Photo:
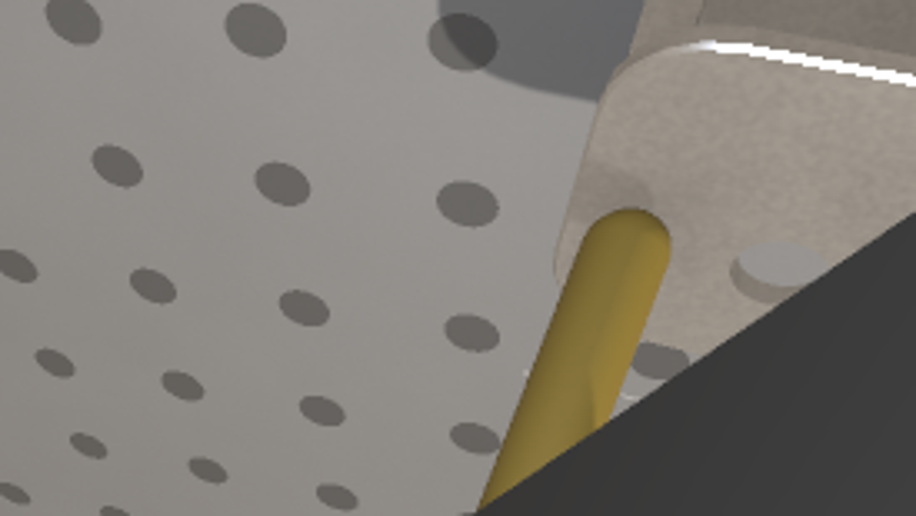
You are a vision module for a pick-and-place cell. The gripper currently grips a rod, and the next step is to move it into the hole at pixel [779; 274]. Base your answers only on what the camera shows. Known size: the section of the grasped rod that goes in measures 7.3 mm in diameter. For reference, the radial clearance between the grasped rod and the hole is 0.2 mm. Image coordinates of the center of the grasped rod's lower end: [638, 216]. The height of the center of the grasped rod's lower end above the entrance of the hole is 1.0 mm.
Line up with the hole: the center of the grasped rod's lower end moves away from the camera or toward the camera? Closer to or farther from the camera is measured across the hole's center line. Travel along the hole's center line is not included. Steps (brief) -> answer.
Leading end at [638, 216], hole at [779, 274]
Gap along the axis ≈ 1.0 mm
Pushed straight in, it lands at [642, 207]
Its miss has a component of 39.9 px toward the camera
Scale that way ≈ 8.58 px/mm
Offset = 39.9 / 8.58 = 4.7 mm
Answer: Away
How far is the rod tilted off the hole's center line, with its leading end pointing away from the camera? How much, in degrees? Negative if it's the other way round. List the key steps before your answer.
Leading end at [638, 216]
20 mm back along its center line: [558, 423]
If it were straight, that would be at [569, 401]
The difference has a component of 27.8 px away from the camera
At about 7.38 px/mm, that's 27.8 / 7.38 = 3.8 mm
Its back end leans asin(3.8 / 20) = 11° that way, so its leading end points toward the camera
Answer: -11
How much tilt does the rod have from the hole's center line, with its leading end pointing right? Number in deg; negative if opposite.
+1
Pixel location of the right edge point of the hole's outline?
[828, 284]
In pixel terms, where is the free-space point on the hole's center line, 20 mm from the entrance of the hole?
[717, 461]
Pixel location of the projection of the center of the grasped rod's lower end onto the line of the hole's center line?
[776, 283]
